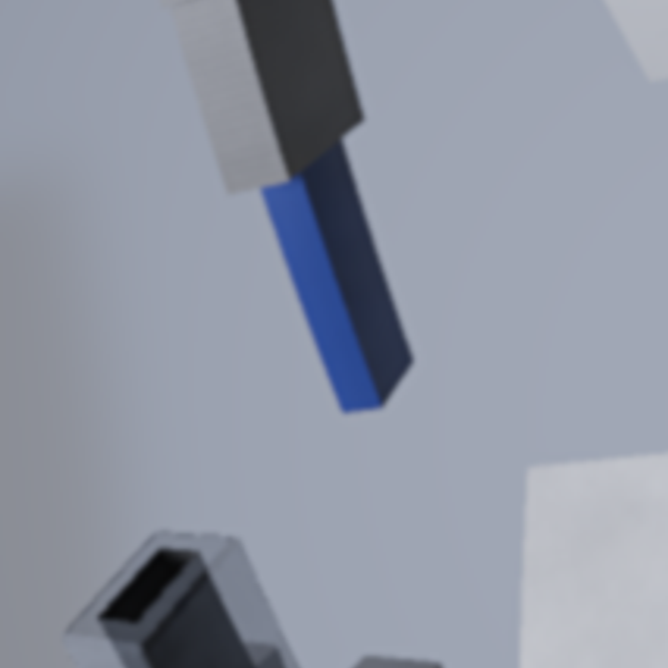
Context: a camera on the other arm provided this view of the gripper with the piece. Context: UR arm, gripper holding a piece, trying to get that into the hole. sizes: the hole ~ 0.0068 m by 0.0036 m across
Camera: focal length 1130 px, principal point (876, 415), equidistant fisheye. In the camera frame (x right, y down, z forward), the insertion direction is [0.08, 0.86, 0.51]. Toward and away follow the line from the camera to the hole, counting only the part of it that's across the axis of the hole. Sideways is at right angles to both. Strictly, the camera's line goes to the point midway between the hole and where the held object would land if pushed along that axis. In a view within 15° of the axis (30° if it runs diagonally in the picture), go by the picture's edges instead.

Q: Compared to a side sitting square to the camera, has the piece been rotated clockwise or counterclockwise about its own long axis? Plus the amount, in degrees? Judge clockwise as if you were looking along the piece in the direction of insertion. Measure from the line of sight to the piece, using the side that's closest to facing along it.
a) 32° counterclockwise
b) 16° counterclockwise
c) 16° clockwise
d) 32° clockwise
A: d
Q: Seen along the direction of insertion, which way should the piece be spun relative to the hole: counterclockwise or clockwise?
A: It should be spun clockwise.
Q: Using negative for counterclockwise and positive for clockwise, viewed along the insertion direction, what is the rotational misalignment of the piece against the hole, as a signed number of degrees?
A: -7°
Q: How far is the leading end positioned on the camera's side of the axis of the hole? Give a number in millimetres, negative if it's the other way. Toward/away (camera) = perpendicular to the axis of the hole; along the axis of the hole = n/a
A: -10
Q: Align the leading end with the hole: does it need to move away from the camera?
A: No
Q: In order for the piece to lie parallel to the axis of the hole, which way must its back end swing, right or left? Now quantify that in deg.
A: Right, 3°
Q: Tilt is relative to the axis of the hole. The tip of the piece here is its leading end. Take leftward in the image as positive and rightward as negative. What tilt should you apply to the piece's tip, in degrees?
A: 3°
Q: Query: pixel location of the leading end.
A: (379, 388)
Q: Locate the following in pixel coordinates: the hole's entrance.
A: (148, 583)
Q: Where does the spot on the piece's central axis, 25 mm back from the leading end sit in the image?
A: (261, 24)
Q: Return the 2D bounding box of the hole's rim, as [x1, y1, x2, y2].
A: [95, 547, 201, 624]
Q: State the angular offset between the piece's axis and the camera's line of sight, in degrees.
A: 66°
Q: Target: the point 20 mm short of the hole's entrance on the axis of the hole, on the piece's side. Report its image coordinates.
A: (11, 260)
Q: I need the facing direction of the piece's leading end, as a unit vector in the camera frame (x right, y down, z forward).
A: [0.13, 0.84, 0.52]
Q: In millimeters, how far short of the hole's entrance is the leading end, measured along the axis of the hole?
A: 1 mm
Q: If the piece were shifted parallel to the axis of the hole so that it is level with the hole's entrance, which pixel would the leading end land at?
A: (384, 402)
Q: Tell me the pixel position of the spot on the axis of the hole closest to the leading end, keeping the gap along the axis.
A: (140, 568)
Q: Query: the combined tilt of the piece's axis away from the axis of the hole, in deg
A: 3°
